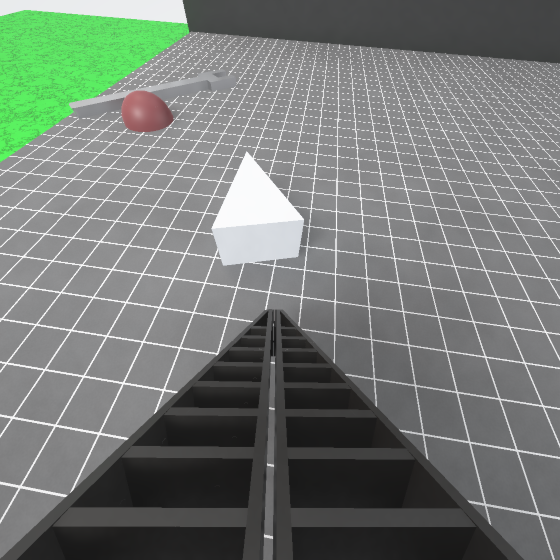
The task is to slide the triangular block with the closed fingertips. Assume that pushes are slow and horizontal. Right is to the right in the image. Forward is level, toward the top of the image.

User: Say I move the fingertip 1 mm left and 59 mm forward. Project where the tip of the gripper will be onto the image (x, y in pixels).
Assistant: (273, 227)

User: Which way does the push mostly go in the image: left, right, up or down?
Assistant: up

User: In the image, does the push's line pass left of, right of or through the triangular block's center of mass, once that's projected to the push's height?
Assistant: Right of it

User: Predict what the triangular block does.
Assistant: It slides, and turns counterclockwise by about 10° (seen from above).

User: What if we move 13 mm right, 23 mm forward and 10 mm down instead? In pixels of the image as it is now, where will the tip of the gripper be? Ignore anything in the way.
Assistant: (299, 289)

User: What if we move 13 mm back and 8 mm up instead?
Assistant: (273, 347)

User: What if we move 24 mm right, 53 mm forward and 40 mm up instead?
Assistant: (333, 169)
